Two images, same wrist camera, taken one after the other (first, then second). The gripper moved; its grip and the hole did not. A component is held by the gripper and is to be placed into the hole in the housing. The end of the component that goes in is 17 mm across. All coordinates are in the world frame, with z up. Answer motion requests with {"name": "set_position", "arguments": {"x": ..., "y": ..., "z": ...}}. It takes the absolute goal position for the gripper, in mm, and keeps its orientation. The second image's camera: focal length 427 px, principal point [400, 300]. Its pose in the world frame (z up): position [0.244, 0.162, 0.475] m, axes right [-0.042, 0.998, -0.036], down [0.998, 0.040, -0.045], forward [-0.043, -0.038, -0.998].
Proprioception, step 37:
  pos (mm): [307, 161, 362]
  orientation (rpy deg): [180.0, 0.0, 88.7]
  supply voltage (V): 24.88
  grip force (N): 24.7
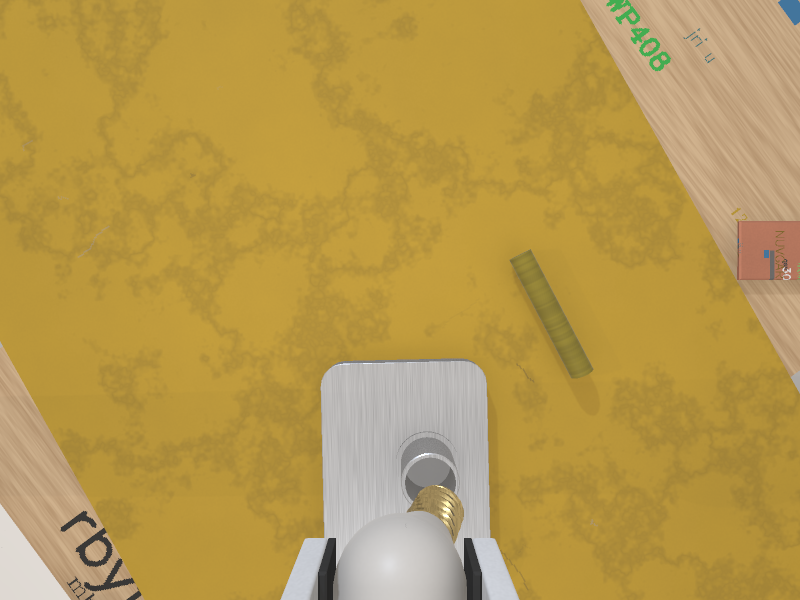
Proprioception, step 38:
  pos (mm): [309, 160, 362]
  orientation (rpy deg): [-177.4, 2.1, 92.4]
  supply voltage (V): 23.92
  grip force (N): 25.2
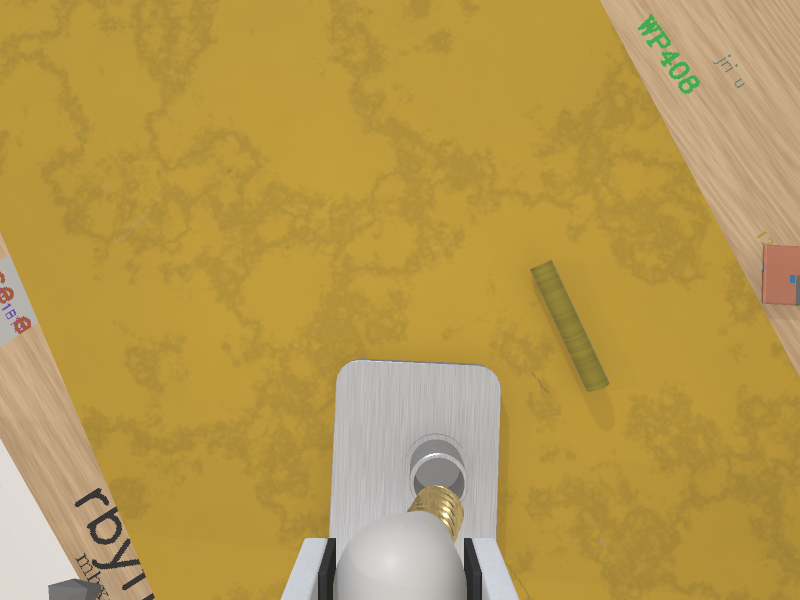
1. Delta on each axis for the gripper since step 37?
[2, -1, 0]
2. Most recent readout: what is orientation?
[-177.4, 2.1, 92.4]
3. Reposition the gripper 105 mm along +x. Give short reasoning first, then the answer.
Now at [309, 160, 362]
Move by [105, 0, 0]
x: 309 + 105 = 414
y: 160 + 0 = 160
z: 362 + 0 = 362
Final answer: {"name": "set_position", "arguments": {"x": 414, "y": 160, "z": 362}}
